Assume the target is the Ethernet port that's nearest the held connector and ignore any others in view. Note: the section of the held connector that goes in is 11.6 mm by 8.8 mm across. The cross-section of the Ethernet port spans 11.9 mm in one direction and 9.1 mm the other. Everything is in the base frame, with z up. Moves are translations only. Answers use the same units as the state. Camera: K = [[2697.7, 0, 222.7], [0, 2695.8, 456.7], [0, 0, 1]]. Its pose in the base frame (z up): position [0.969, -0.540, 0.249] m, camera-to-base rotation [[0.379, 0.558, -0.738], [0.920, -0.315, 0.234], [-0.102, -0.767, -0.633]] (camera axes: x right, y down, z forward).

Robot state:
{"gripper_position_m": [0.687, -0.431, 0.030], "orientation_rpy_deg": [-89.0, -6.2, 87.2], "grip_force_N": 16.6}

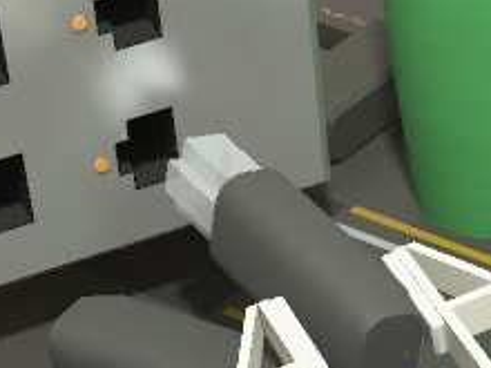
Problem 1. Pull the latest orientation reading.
[-89.0, -6.2, 87.2]
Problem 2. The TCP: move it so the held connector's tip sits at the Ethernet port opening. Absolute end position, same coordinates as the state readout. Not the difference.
[0.679, -0.435, 0.031]
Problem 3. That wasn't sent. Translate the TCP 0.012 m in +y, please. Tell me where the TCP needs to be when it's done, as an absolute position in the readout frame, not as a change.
[0.687, -0.419, 0.030]
